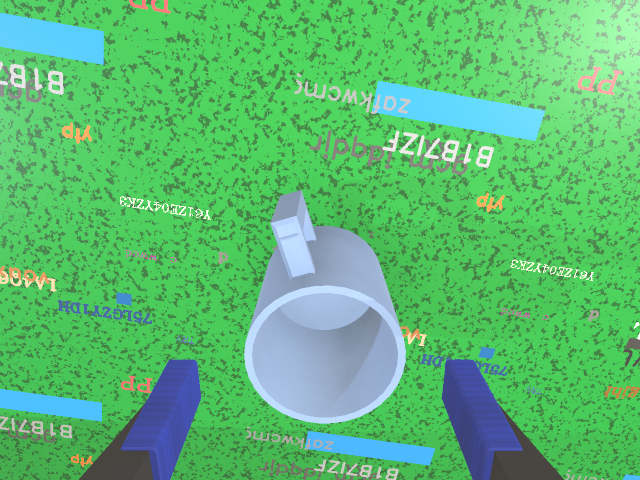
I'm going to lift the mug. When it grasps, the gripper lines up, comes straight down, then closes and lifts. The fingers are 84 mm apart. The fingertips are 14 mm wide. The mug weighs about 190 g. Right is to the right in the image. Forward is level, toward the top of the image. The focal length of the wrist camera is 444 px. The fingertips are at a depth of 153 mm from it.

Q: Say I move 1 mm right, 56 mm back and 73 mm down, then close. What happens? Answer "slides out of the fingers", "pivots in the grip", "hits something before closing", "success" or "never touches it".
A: slides out of the fingers

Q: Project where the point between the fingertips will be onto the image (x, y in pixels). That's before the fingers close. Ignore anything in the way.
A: (322, 380)

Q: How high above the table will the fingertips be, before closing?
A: 52 mm
